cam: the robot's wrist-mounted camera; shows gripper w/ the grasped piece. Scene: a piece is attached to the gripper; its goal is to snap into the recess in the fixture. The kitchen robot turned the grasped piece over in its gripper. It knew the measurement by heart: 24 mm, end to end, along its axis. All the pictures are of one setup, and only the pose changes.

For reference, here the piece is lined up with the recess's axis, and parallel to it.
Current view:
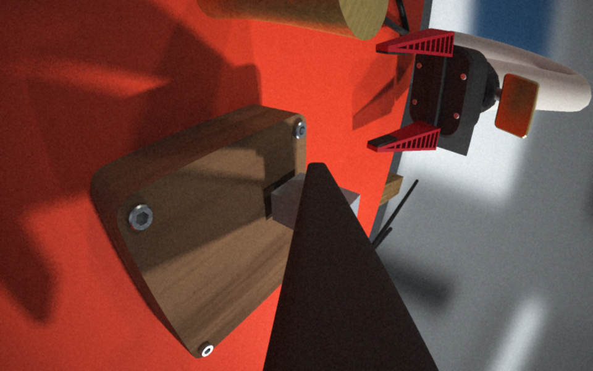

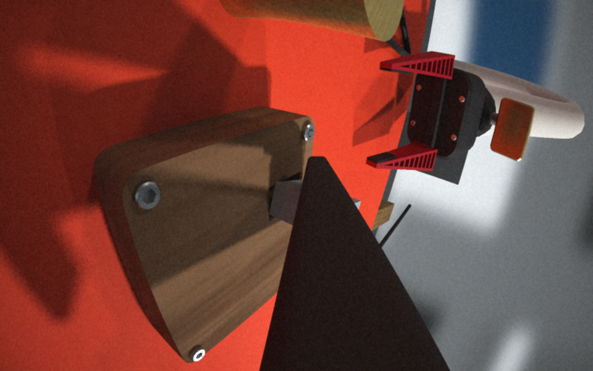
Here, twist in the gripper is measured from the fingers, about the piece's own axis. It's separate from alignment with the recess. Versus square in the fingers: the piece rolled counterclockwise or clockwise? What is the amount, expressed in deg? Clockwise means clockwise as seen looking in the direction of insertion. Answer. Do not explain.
23° clockwise
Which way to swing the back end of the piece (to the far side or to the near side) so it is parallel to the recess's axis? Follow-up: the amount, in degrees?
0°
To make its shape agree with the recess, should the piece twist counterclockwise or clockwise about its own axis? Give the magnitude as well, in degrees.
17° counterclockwise
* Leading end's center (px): [286, 195]
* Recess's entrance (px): [286, 195]
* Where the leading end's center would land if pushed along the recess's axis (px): [286, 195]
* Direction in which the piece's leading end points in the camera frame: [-0.81, -0.31, 0.50]

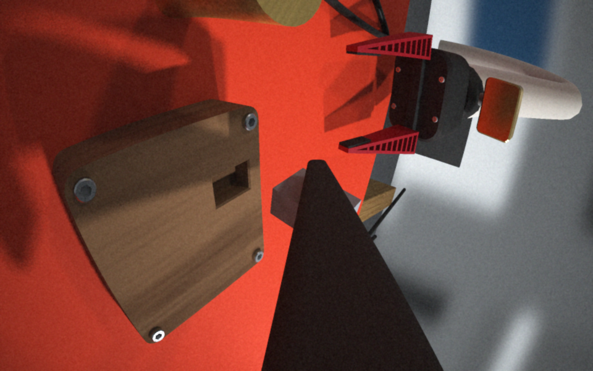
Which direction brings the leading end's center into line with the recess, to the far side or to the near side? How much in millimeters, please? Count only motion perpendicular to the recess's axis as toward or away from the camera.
6.4 mm to the near side
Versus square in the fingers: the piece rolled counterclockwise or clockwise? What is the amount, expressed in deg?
0°
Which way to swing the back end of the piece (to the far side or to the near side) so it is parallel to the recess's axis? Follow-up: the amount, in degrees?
6° to the near side
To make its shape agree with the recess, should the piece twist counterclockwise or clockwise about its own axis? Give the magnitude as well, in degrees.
3° clockwise
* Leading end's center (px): [286, 189]
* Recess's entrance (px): [232, 183]
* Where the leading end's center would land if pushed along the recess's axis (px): [248, 174]
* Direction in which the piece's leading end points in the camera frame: [-0.79, -0.46, 0.41]

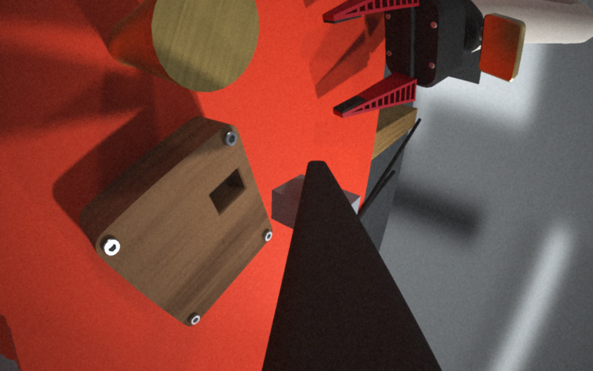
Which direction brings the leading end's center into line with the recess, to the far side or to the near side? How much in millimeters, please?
4.0 mm to the far side
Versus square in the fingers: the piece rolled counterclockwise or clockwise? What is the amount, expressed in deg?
6° clockwise
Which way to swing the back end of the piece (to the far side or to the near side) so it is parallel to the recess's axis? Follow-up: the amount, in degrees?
0°
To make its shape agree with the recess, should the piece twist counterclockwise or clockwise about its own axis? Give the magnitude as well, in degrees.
21° counterclockwise
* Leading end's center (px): [286, 195]
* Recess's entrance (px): [228, 191]
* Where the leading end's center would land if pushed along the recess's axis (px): [230, 171]
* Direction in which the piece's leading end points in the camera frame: [-0.81, -0.32, 0.50]

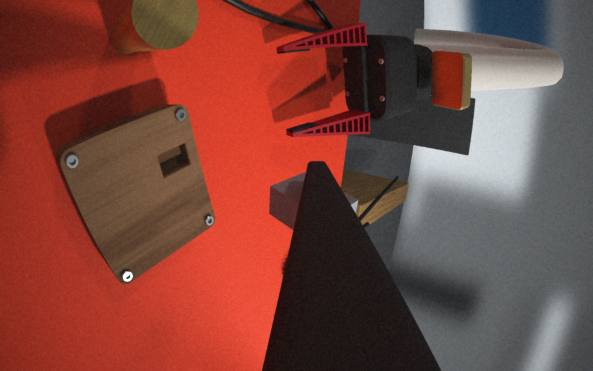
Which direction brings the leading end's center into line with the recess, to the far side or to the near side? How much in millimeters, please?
5.2 mm to the near side
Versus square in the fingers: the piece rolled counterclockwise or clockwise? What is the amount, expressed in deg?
6° clockwise
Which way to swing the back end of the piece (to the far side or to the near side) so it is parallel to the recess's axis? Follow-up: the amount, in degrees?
1° to the far side
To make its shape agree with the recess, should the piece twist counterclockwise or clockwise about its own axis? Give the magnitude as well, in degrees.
6° counterclockwise
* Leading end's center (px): [287, 192]
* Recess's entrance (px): [174, 159]
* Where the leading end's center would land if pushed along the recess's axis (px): [182, 161]
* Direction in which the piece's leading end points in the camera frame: [-0.71, -0.40, 0.58]

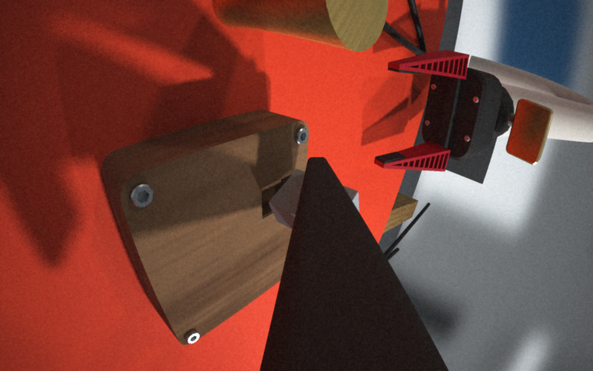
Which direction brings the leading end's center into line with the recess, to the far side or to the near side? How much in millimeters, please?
3.9 mm to the far side
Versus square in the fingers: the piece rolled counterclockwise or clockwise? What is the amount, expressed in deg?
19° counterclockwise
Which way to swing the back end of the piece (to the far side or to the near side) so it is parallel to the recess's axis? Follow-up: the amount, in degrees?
4° to the near side
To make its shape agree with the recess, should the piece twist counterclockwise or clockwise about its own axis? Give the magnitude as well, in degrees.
23° clockwise
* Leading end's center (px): [286, 195]
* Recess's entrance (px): [280, 194]
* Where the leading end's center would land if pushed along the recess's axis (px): [275, 189]
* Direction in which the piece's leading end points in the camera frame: [-0.81, -0.32, 0.50]

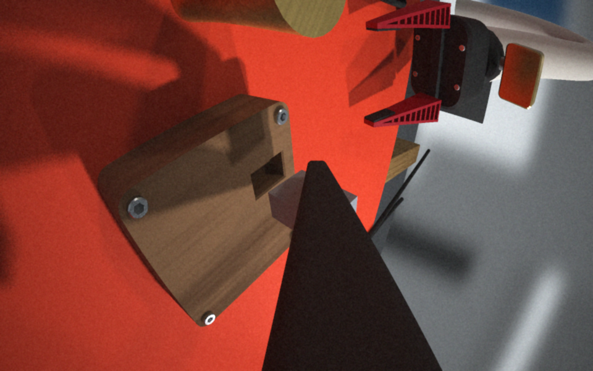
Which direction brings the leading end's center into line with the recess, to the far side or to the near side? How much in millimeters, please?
2.9 mm to the far side
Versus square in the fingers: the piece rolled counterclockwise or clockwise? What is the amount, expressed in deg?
6° counterclockwise
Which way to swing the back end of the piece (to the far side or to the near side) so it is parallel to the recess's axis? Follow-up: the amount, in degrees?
4° to the far side
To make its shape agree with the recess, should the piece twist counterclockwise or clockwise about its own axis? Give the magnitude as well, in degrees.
1° counterclockwise
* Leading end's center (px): [286, 192]
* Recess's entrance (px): [269, 175]
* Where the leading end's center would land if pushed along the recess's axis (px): [261, 181]
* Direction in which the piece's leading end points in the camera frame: [-0.73, -0.38, 0.57]

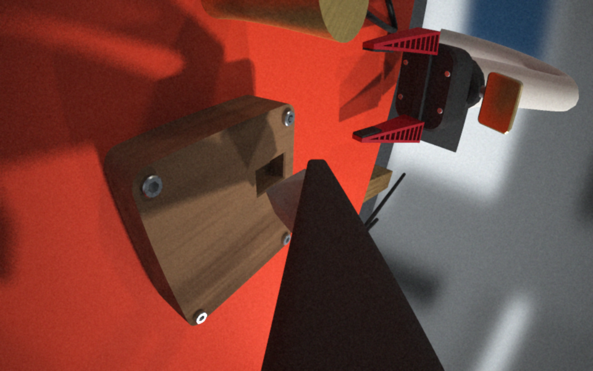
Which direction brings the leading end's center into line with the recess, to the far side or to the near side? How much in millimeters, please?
3.7 mm to the far side
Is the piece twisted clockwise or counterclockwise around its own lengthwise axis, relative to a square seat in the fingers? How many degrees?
15° counterclockwise
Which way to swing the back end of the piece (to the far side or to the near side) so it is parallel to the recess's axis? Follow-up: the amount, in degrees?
24° to the far side
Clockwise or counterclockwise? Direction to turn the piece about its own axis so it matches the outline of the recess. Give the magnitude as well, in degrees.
15° clockwise
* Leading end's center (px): [289, 191]
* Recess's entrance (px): [271, 174]
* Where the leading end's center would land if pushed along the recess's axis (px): [263, 179]
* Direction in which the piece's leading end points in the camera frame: [-0.48, -0.44, 0.76]
